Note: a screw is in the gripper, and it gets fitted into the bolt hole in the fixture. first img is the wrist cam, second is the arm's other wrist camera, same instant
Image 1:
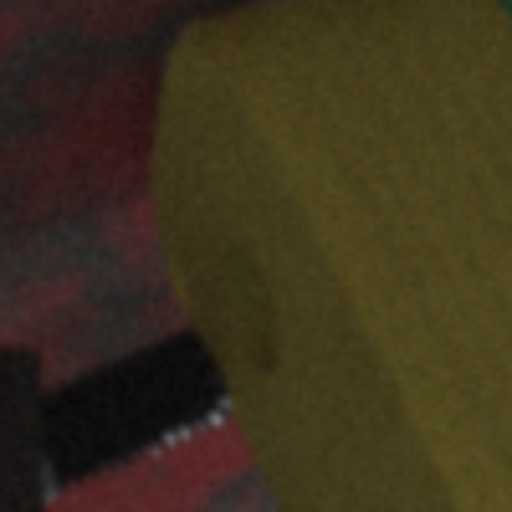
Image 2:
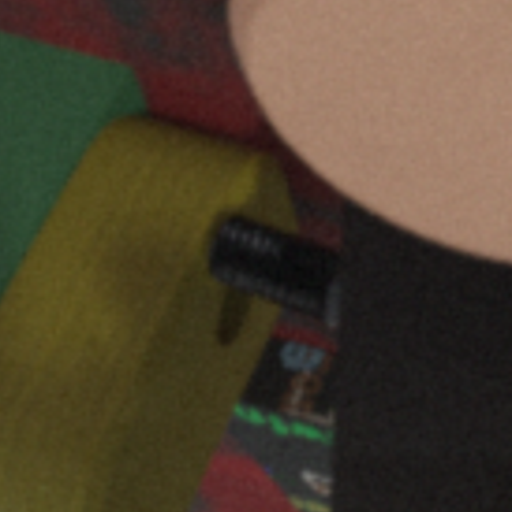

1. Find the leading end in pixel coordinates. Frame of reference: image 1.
(208, 372)
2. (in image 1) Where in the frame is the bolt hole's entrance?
(249, 306)
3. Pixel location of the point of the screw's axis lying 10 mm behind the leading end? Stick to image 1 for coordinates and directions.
(89, 425)
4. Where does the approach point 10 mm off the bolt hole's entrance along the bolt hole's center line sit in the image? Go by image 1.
(114, 348)
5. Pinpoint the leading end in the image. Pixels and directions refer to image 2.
(226, 247)
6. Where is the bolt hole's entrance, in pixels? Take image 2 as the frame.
(235, 309)
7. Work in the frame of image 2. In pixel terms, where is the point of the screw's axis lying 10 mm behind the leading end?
(305, 276)
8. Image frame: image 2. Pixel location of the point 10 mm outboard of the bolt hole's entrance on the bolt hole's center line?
(313, 335)
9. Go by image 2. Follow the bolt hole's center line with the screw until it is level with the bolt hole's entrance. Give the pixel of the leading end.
(221, 245)
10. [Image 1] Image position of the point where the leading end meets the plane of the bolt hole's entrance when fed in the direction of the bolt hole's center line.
(214, 370)
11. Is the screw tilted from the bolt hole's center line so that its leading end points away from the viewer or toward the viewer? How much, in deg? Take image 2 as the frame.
away, 6 degrees
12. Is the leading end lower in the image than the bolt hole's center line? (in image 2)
no
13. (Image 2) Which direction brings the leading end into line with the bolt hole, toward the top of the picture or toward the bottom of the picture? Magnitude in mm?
down, 6.3 mm
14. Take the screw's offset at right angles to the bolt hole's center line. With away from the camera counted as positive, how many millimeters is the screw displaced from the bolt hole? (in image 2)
-10.7 mm
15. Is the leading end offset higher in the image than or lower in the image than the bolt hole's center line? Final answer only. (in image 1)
lower
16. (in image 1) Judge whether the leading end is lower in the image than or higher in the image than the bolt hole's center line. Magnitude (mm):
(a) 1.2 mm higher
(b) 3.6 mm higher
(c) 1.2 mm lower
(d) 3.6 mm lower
d
